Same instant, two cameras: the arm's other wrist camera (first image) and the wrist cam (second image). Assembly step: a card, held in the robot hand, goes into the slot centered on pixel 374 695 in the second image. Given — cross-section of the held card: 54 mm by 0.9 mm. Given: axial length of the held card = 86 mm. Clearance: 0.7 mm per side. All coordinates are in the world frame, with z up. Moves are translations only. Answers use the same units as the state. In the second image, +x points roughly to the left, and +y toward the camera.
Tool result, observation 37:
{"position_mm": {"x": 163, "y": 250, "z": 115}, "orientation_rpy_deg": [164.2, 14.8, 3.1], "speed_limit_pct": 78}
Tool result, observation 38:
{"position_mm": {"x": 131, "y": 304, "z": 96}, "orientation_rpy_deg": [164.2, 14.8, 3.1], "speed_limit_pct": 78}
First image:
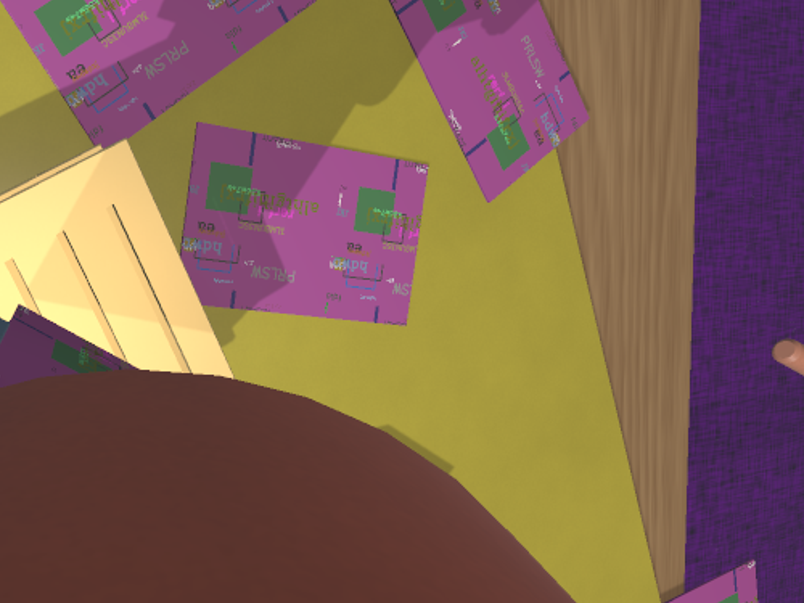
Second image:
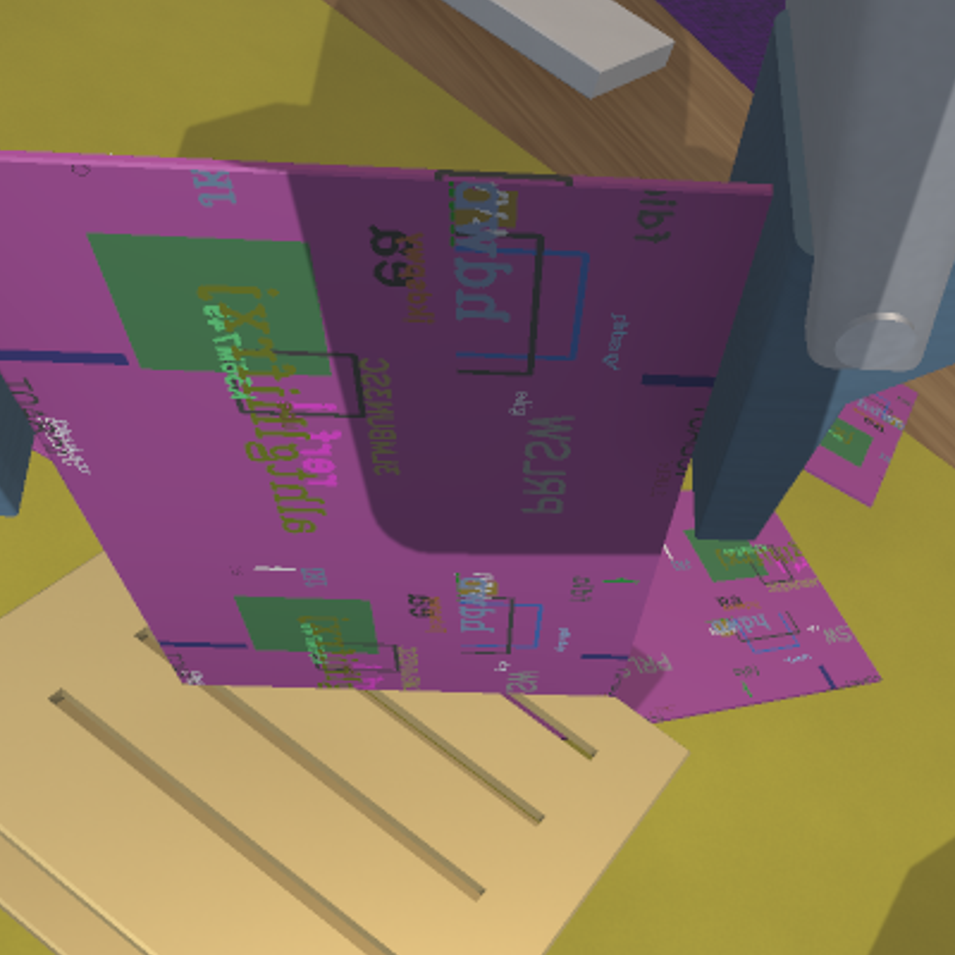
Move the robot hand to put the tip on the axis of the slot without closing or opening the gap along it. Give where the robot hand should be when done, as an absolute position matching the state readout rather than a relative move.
{"x": 133, "y": 299, "z": 96}

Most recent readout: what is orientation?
[164.2, 14.8, 3.1]
